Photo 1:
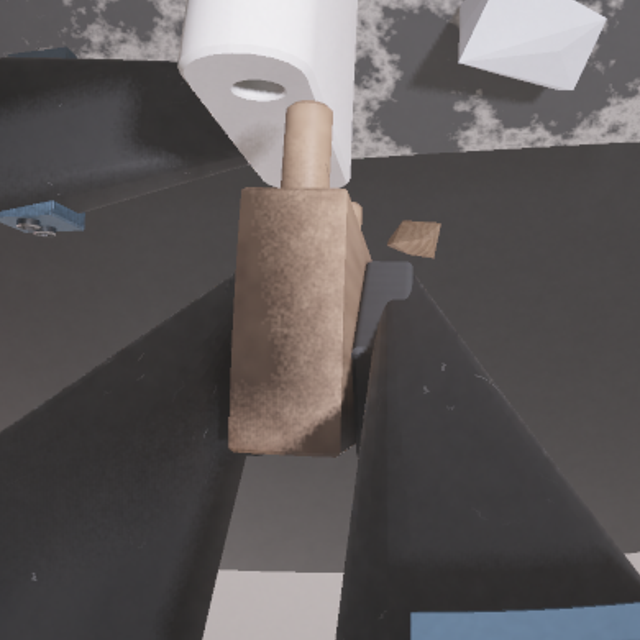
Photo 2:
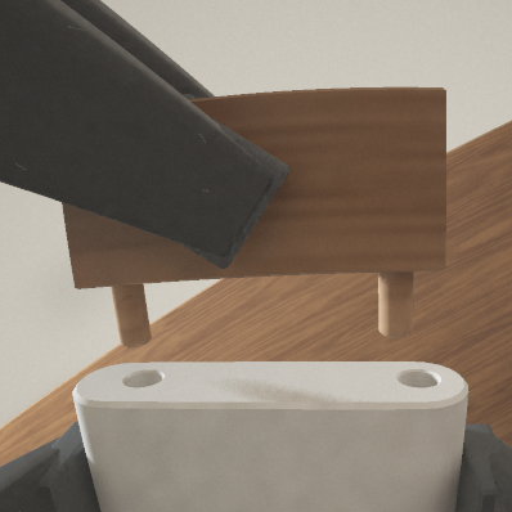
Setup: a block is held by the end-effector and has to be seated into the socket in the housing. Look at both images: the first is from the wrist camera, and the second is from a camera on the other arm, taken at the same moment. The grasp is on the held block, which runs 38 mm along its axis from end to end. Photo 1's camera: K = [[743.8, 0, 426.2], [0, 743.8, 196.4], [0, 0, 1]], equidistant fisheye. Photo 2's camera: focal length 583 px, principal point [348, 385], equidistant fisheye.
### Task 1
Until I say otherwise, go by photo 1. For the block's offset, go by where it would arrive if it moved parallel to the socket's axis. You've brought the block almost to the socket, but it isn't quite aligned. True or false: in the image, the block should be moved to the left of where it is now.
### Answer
True
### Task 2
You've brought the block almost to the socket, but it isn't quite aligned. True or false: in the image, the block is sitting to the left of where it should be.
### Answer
False
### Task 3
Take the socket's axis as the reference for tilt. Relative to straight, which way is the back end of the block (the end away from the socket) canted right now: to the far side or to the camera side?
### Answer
Camera side
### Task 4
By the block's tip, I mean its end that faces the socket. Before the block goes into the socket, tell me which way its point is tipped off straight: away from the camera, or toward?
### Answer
Away
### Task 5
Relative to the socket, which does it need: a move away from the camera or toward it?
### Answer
away
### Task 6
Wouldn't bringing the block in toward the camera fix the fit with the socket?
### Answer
No
